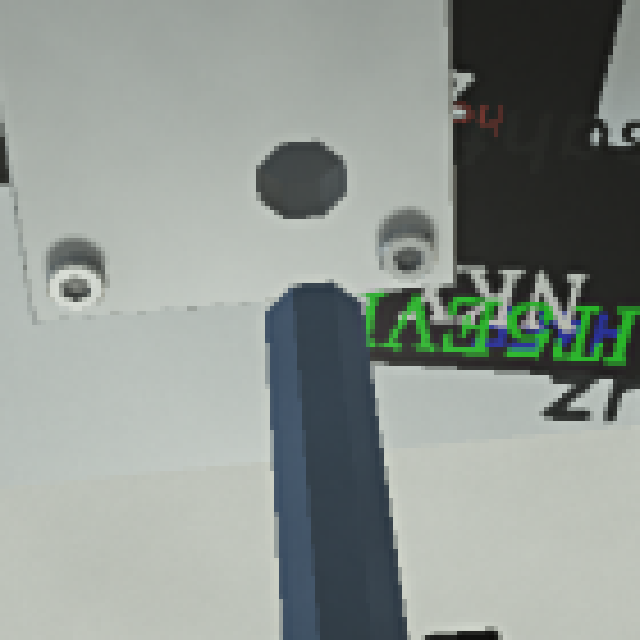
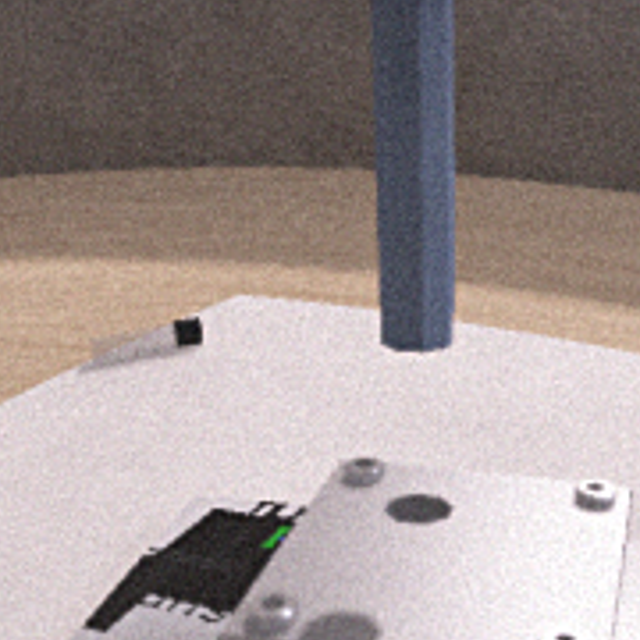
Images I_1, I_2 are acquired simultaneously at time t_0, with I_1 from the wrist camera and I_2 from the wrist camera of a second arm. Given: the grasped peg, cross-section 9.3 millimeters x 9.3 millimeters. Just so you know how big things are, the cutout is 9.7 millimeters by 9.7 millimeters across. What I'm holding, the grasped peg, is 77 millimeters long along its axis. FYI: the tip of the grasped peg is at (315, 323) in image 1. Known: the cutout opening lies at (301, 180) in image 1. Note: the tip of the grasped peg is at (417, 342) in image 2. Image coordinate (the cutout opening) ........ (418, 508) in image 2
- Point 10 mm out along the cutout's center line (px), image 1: (306, 231)
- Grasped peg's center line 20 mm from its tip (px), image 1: (328, 464)
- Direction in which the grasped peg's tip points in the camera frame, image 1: [-0.11, -0.45, 0.89]
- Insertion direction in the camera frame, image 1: [-0.11, -0.45, 0.89]
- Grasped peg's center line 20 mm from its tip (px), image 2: (415, 199)
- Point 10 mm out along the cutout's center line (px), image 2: (418, 446)
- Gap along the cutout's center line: 25.7 mm
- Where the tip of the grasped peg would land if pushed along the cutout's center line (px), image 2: (419, 508)
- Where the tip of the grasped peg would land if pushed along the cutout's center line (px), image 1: (301, 180)
